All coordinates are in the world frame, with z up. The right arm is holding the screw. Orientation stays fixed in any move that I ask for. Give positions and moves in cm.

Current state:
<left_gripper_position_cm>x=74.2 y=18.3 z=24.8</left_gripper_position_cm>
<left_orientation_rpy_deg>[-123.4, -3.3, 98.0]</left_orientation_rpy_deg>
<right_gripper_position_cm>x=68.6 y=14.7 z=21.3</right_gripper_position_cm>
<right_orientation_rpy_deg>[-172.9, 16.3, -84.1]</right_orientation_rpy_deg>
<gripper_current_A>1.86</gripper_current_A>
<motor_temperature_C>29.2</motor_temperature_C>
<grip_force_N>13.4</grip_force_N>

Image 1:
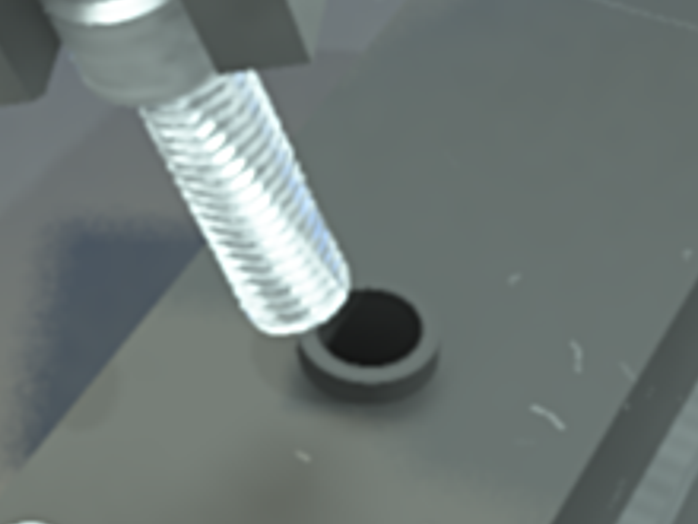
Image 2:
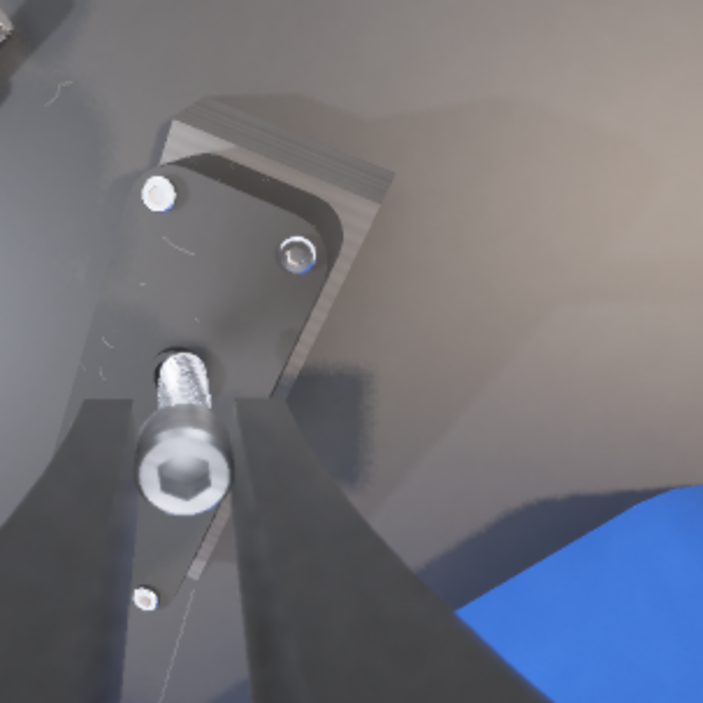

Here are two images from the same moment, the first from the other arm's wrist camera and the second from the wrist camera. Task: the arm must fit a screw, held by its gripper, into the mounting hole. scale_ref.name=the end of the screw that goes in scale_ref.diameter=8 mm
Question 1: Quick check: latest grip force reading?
13.4 N

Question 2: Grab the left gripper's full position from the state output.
x=74.2 y=18.3 z=24.8

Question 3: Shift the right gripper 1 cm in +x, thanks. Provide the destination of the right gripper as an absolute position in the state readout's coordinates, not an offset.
x=69.6 y=14.7 z=21.3
